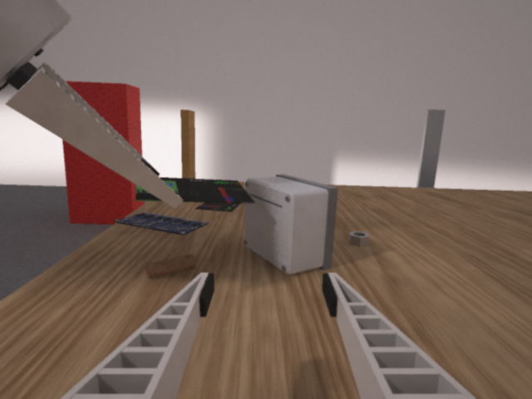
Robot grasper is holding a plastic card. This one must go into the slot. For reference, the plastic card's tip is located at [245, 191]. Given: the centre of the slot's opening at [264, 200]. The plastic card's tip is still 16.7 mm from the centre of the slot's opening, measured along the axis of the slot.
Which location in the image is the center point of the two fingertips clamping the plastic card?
[166, 188]

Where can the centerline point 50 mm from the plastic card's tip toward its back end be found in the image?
[185, 188]

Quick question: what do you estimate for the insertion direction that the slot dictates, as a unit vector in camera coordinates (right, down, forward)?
[0.85, -0.08, 0.52]

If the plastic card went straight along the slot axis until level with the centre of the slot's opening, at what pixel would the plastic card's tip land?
[262, 189]

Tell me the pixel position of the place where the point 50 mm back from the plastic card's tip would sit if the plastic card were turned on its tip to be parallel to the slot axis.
[187, 195]

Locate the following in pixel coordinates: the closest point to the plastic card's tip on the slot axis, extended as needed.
[247, 201]

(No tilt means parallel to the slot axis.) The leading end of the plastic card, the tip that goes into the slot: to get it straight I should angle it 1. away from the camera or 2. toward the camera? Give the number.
1

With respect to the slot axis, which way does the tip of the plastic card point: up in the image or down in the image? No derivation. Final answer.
down

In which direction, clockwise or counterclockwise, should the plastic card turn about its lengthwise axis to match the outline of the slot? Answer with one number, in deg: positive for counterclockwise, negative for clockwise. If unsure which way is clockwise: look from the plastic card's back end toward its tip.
+9

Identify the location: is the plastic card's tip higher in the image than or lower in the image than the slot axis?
higher

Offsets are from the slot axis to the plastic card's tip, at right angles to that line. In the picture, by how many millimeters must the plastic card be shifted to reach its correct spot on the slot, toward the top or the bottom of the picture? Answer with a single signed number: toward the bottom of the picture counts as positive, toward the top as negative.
+9 mm
